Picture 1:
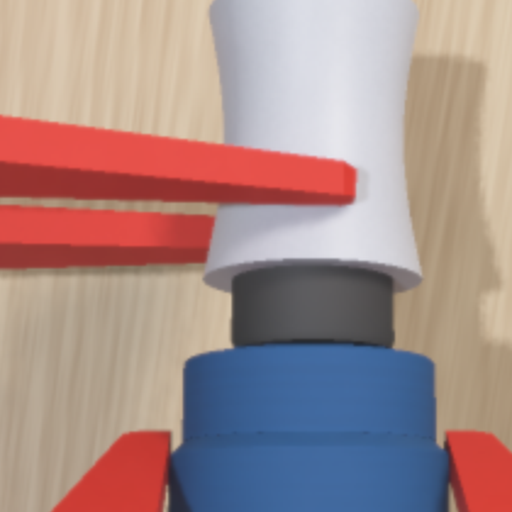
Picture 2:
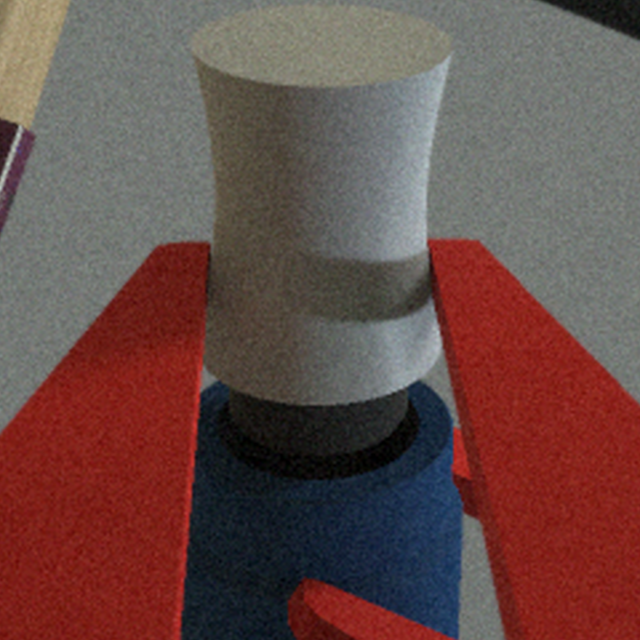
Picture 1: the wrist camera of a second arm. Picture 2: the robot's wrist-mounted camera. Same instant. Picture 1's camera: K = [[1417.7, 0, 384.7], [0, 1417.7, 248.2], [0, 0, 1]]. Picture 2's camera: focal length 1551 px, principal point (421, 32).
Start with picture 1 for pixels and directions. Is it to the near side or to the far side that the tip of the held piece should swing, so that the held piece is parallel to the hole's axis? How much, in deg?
0°
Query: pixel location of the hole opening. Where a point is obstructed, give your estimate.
(310, 362)
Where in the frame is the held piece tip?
(312, 350)
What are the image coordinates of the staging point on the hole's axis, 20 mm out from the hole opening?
(310, 206)
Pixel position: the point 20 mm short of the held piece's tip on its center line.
(313, 195)
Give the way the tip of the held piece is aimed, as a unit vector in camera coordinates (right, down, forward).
[0.01, 0.98, -0.22]
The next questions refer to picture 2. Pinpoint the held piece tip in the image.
(318, 408)
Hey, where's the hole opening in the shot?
(318, 421)
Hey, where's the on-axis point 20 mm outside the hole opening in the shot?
(320, 263)
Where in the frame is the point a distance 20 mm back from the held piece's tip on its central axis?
(320, 250)
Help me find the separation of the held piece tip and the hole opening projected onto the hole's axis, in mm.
1.5 mm
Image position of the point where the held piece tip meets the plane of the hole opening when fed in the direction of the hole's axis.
(318, 419)
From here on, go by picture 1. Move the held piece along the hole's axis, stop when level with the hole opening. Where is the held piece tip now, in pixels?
(312, 362)
